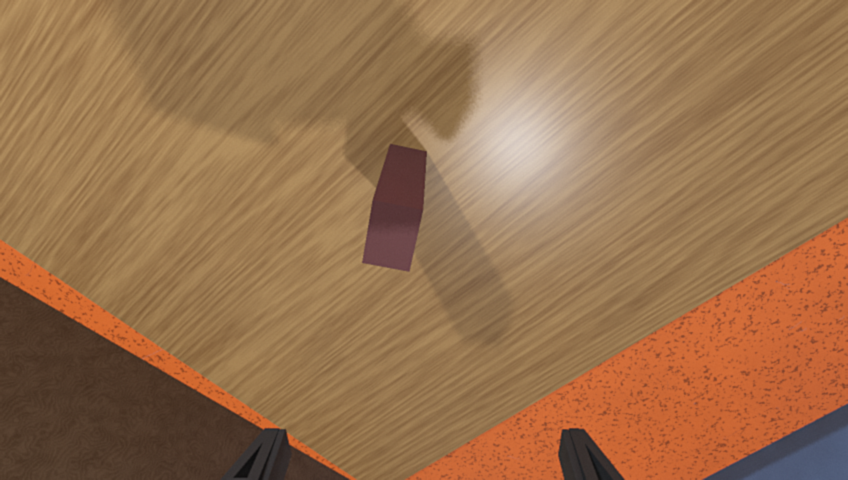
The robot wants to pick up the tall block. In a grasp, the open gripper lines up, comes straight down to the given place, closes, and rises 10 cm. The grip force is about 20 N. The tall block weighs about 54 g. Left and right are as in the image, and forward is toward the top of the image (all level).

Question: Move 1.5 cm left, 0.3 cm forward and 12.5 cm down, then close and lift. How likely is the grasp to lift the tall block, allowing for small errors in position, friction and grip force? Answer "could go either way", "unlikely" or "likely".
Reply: could go either way
